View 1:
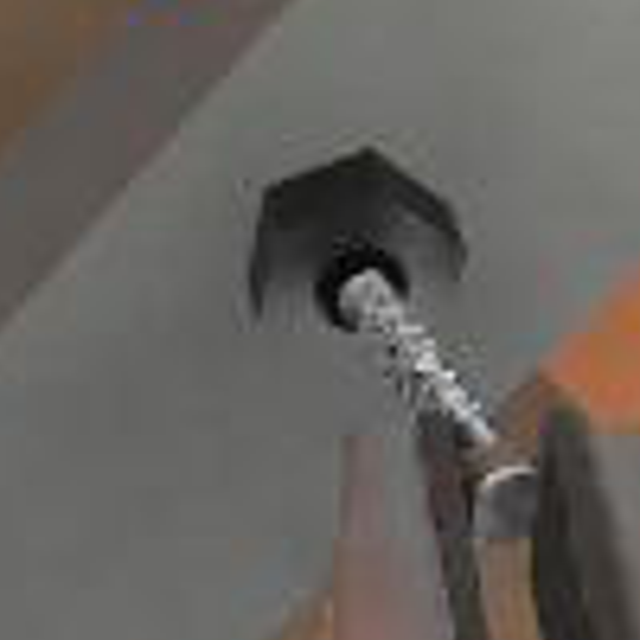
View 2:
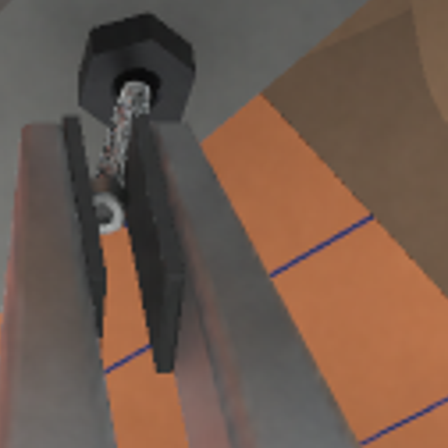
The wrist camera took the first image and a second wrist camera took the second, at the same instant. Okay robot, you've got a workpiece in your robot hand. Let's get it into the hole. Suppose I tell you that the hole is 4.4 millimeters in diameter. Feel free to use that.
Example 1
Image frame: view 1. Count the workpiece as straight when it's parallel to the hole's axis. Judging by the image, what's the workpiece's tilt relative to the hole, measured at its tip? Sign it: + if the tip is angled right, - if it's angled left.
-11°
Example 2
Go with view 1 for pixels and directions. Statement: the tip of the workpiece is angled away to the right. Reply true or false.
false
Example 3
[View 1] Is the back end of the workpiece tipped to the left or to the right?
right
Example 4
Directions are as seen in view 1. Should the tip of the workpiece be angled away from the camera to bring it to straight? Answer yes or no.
yes
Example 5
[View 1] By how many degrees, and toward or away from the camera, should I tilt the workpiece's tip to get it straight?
4 degrees, away from the camera.
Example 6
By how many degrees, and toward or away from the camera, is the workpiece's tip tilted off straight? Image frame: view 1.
4 degrees, toward the camera.
